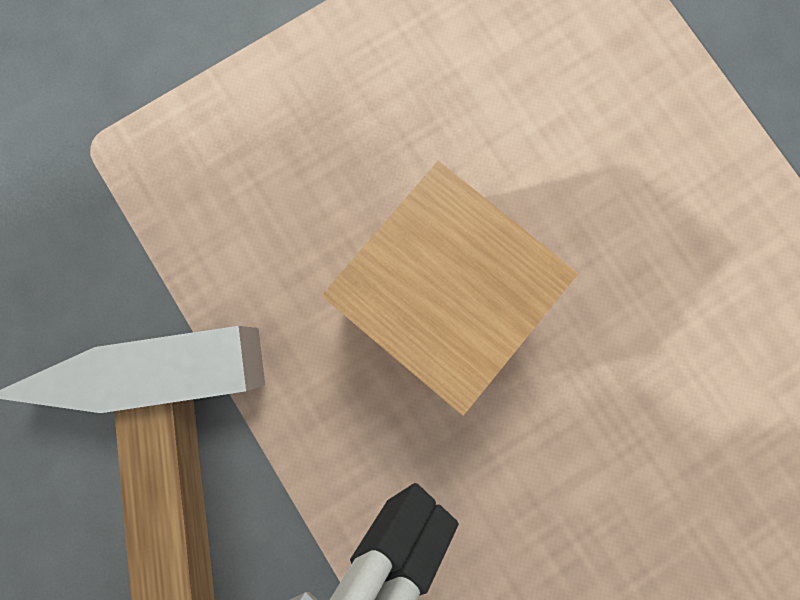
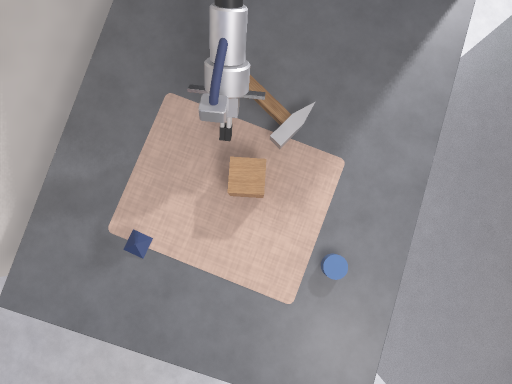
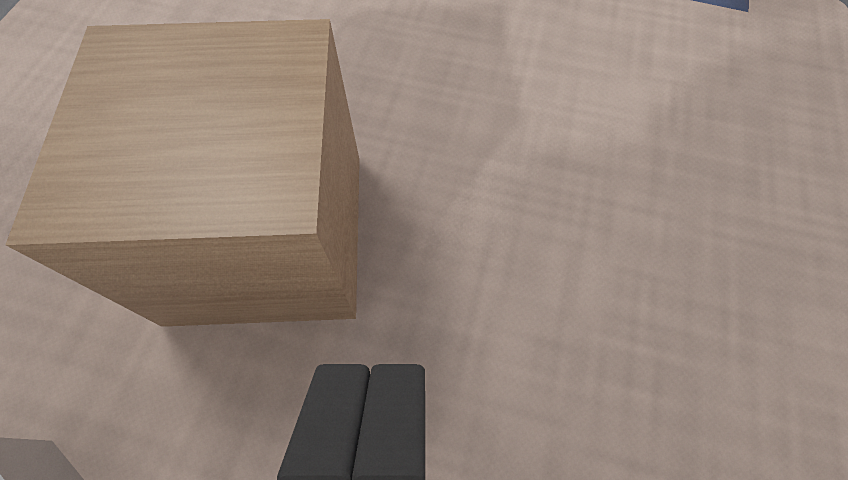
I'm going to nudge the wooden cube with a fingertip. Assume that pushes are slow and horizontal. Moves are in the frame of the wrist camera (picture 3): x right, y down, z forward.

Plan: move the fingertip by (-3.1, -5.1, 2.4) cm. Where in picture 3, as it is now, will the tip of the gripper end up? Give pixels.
(258, 167)

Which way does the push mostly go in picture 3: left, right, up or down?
up

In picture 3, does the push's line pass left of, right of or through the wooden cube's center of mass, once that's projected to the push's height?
Right of it

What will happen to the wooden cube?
It slides, and turns counterclockwise by about 10° (seen from above).
